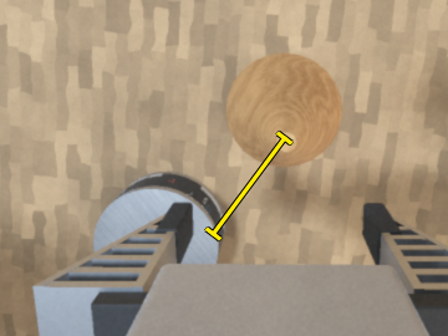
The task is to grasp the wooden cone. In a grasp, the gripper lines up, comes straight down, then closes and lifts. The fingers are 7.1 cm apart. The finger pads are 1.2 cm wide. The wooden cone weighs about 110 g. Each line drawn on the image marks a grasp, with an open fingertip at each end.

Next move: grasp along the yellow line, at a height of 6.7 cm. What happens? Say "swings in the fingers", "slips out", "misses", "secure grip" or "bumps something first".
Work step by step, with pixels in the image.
Open fingertips: [213, 233] and [284, 138]
Way in: a finger hits the wooden cone at [295, 146].
Answer: bumps something first
